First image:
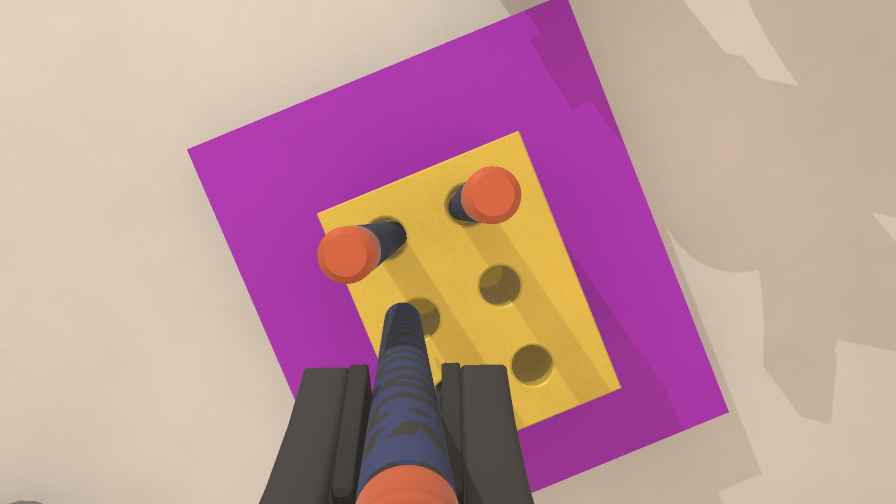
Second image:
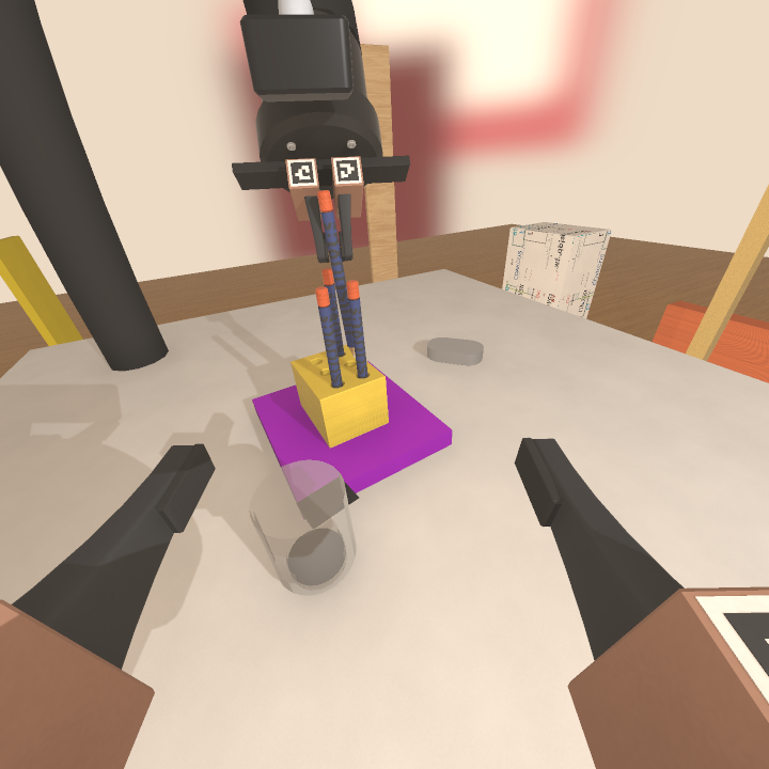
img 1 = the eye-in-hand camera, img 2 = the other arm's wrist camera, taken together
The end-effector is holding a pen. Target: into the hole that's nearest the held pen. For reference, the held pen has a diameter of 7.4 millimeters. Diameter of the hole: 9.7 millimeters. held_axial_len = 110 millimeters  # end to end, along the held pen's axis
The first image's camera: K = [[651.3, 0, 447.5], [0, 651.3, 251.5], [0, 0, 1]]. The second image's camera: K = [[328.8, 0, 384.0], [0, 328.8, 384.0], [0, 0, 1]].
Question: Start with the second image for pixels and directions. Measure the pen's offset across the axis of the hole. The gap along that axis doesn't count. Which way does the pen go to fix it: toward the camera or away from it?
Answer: Away from the camera, 2.4 mm.
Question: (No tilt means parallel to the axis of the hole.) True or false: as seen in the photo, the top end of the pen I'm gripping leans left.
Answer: True
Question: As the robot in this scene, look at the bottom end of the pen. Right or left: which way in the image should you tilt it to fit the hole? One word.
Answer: left
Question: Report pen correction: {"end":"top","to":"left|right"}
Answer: {"end":"top","to":"right"}
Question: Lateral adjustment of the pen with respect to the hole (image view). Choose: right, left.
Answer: Left
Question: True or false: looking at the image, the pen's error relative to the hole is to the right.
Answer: True
